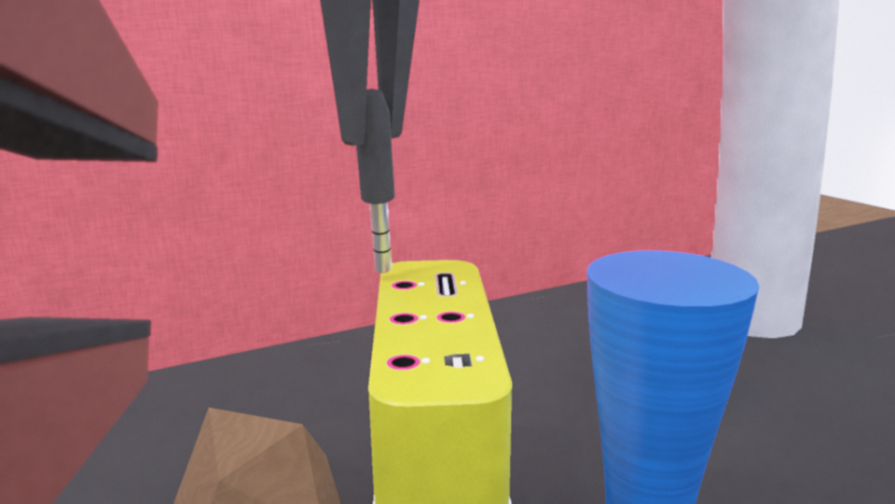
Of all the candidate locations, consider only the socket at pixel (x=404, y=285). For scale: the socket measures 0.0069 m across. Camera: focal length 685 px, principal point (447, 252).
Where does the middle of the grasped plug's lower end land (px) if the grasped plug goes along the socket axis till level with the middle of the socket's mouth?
(384, 279)

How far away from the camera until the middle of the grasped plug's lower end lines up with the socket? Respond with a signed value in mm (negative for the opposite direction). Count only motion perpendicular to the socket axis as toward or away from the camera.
-6.4

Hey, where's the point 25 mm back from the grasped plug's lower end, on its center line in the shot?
(378, 209)

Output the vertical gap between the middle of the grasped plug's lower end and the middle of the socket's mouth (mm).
3.8

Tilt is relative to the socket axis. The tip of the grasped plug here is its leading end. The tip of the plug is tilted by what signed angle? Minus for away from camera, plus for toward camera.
-13°

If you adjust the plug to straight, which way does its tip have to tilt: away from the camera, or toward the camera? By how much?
Toward the camera, 13 degrees

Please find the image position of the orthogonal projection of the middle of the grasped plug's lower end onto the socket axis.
(404, 275)

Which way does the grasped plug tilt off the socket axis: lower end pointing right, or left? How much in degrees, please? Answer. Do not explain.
2° right

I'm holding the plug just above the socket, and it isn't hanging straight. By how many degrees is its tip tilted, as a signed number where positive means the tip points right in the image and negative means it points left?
2°

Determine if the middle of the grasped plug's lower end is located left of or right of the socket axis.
left

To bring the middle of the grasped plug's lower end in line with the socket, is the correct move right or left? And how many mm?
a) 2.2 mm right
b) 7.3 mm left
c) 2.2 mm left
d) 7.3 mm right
d

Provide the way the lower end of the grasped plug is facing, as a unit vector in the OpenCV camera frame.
[0.02, 0.86, 0.51]

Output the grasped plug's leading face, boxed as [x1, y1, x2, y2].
[377, 267, 389, 273]

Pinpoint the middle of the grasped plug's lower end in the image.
(383, 270)

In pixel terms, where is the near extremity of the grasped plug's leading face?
(383, 273)
